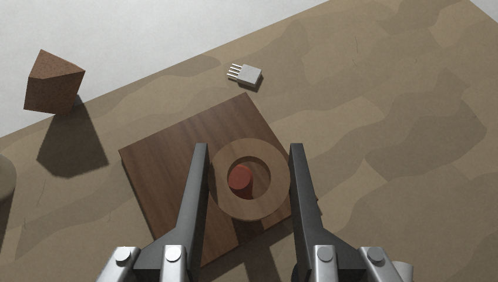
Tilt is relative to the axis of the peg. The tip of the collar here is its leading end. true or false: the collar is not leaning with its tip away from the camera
false
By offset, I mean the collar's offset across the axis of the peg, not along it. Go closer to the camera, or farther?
Farther.
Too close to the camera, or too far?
Too close.
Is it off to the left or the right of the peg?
right
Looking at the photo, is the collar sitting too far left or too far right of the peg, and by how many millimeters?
Too far right, 5 mm
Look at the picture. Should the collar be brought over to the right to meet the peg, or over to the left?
left
